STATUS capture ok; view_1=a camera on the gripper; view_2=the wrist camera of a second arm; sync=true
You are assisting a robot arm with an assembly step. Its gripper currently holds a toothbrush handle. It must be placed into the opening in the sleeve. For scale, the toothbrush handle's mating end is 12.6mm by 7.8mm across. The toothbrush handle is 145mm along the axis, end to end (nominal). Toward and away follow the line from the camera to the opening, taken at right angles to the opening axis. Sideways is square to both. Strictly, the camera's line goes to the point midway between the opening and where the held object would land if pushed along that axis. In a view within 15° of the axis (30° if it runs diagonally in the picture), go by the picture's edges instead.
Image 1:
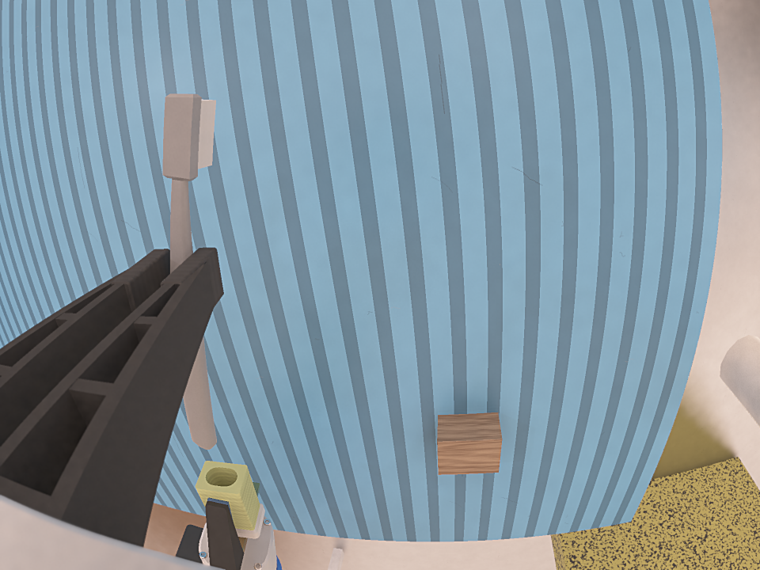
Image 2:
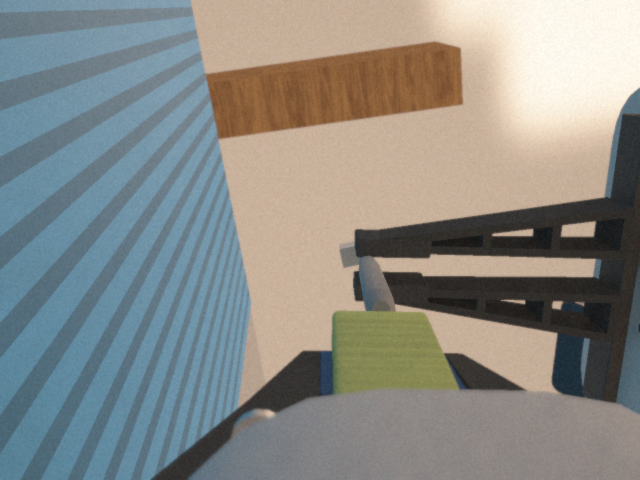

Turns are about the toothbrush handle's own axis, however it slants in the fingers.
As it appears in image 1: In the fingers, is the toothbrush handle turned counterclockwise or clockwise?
clockwise
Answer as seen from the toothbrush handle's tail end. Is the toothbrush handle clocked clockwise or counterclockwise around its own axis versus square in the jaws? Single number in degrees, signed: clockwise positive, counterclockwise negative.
13.7
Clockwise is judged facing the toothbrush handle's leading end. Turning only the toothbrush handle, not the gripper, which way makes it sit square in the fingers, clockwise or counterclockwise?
clockwise
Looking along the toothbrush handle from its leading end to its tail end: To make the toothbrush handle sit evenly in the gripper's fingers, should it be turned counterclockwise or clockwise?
clockwise
